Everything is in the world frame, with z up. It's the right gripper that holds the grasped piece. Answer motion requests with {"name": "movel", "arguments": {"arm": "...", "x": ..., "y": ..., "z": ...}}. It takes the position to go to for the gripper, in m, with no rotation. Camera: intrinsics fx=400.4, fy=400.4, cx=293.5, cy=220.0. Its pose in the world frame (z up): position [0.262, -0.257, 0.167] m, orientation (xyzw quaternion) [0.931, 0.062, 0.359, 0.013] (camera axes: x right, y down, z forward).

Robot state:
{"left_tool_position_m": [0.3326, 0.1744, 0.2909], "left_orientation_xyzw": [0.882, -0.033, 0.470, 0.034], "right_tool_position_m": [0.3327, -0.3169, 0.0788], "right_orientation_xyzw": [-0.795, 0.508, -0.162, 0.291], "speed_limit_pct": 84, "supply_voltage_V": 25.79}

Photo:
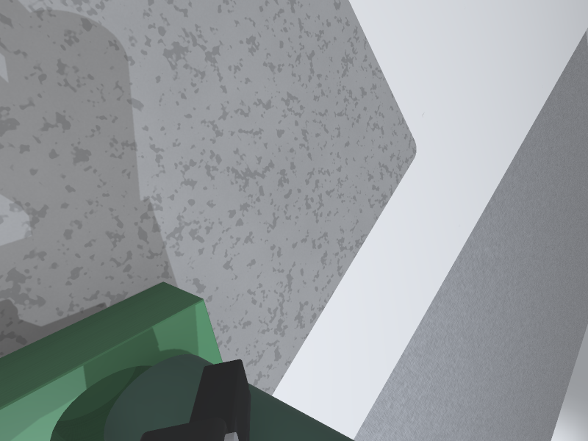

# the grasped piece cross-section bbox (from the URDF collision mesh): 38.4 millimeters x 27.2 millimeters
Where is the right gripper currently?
[0.3327, -0.3169, 0.0788]
